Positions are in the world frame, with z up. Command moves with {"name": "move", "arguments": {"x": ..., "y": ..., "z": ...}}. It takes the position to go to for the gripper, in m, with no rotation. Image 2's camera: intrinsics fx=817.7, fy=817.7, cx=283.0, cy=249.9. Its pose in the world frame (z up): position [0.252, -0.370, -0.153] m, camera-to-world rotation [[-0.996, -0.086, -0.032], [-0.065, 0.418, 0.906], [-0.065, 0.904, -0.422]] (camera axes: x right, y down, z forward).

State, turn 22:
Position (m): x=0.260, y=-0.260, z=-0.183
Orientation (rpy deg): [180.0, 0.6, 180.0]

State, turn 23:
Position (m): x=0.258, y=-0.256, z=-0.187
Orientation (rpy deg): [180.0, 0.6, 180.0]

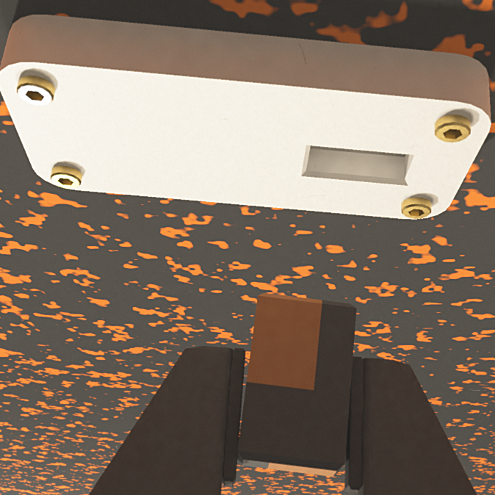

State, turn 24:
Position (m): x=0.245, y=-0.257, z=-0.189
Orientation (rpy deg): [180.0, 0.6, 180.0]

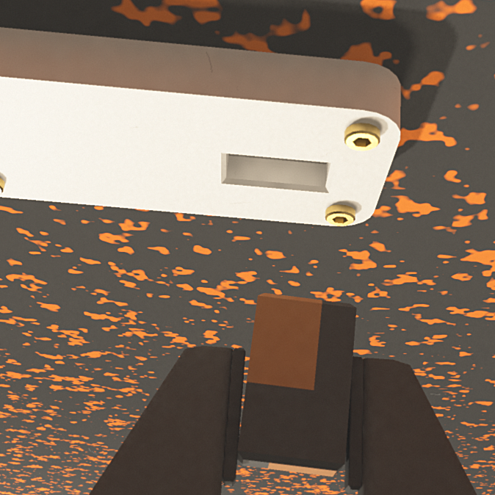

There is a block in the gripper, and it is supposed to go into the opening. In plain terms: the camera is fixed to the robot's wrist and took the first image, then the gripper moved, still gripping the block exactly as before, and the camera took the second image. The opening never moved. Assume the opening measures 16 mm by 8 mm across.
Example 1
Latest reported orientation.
[180.0, 0.6, 180.0]
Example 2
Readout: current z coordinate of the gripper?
-0.189 m
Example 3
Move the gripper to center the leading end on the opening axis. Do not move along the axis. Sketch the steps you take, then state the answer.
Now at x=0.245, y=-0.257, z=-0.189
Move by x=0.006, y=-0.002, z=0.000
x: 0.245 + 0.006 = 0.251
y: -0.257 - 0.002 = -0.259
z: -0.189 + 0.000 = -0.189
Answer: {"name": "move", "arguments": {"x": 0.251, "y": -0.259, "z": -0.189}}
